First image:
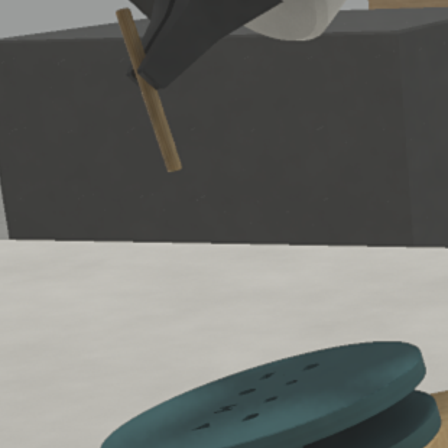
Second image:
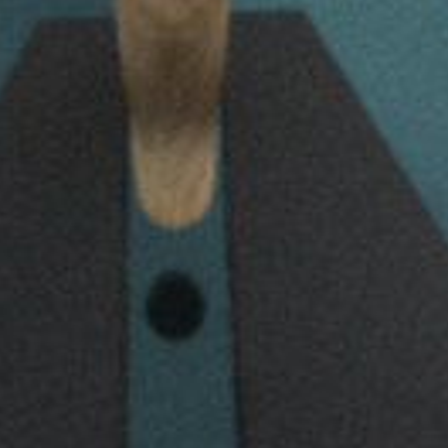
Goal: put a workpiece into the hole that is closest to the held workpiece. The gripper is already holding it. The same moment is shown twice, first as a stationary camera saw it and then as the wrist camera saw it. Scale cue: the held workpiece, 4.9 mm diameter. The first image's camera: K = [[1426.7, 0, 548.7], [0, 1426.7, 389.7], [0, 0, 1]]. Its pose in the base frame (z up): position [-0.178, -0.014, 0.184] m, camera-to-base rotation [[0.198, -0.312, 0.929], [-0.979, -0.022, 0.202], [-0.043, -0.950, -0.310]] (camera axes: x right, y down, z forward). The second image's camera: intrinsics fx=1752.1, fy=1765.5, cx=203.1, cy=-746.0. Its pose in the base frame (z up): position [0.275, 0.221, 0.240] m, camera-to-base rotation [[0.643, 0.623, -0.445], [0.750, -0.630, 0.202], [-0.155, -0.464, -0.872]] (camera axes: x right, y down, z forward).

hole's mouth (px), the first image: (247, 391)
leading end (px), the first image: (175, 170)
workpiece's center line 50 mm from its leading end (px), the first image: (125, 20)
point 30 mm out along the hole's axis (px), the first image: (219, 309)
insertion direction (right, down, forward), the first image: [0.25, 0.93, 0.26]
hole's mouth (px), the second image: (175, 305)
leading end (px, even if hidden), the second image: (175, 186)
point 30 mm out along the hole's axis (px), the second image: (174, 268)
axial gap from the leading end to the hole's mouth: 78.7 mm
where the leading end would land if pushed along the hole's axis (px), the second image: (176, 313)
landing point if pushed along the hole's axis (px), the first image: (248, 391)
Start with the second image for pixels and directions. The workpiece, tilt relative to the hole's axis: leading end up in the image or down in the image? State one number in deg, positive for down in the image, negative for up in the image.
-0.1
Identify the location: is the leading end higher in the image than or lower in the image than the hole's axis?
lower
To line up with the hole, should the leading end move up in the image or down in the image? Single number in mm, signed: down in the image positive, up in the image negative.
-0.7
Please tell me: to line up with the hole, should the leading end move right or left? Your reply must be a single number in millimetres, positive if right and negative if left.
-0.1
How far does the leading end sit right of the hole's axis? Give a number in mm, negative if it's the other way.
0.1
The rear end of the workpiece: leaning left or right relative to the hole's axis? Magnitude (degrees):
left, 0.1 degrees
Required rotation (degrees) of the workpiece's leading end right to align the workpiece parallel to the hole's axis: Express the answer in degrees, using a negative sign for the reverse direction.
-0.1
